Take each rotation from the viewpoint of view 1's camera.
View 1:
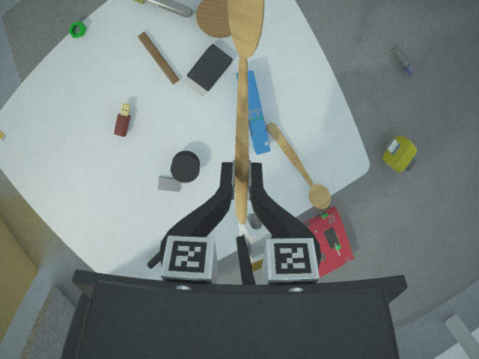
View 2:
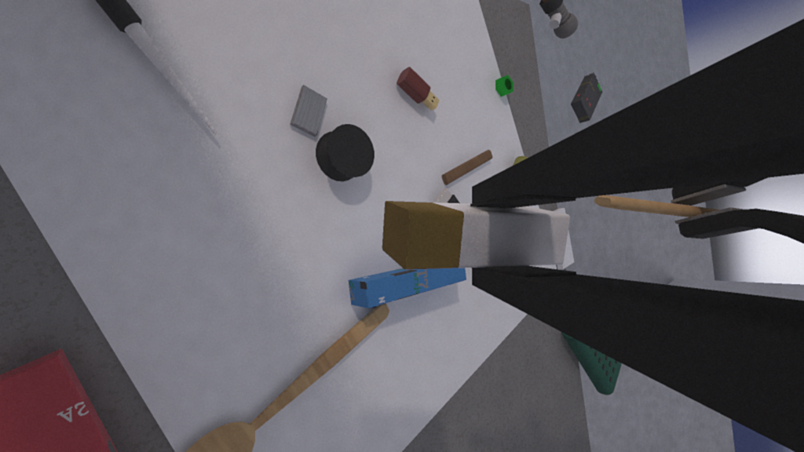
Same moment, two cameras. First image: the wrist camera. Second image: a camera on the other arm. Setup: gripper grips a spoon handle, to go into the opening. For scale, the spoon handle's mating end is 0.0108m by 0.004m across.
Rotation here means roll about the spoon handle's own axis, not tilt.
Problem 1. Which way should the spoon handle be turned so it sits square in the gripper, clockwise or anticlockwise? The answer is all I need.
Clockwise
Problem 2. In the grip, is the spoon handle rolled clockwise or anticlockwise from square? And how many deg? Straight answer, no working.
Anticlockwise, 24°
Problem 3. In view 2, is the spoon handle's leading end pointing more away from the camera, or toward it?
Toward
